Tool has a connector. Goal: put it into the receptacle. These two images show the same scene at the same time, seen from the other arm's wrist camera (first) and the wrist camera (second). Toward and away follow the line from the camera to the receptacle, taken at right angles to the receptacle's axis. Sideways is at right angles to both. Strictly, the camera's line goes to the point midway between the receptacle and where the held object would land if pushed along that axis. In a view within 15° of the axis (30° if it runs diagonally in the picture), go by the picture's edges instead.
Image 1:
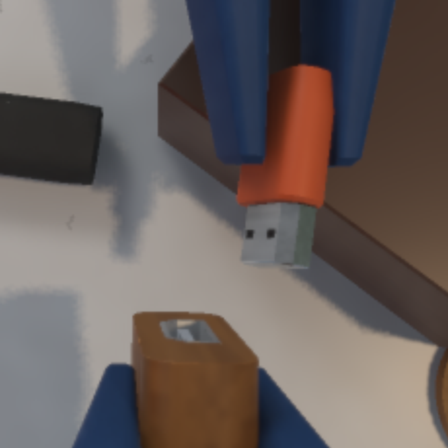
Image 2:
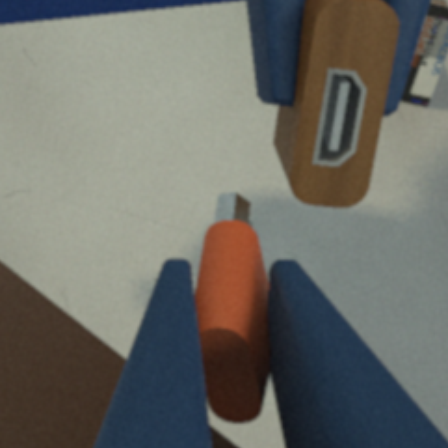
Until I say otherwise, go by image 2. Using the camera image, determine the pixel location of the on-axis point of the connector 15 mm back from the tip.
(235, 296)

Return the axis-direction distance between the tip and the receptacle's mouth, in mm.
6.7

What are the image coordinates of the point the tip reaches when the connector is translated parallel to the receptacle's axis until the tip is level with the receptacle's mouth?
(237, 209)

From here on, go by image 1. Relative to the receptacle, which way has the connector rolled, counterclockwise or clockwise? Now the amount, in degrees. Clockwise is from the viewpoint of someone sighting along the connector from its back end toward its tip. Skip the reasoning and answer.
19° counterclockwise

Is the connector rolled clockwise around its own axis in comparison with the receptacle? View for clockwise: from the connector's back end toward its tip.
no

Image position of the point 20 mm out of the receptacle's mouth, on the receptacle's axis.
(189, 172)

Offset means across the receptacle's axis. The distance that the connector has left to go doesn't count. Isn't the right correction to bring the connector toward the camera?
Yes

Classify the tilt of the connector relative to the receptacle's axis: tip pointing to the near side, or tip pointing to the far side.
near side

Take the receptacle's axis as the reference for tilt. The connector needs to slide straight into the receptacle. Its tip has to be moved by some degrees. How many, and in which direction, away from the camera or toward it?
10 degrees, away from the camera.

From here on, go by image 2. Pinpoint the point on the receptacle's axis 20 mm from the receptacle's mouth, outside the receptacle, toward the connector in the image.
(375, 173)

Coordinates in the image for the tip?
(242, 230)

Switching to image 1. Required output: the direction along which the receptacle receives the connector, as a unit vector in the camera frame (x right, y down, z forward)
[-0.02, 1.00, -0.09]

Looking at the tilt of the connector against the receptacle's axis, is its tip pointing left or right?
left

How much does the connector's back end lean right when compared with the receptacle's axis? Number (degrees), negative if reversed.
+7

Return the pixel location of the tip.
(269, 265)

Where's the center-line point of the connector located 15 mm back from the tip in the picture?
(282, 166)

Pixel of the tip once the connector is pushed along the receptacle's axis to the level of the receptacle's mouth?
(269, 311)

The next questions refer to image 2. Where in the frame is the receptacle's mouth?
(340, 118)

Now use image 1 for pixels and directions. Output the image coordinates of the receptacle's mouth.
(187, 330)

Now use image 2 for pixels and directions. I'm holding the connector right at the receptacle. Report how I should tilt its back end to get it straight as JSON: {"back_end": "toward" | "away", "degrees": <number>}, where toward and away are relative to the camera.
{"back_end": "toward", "degrees": 3}
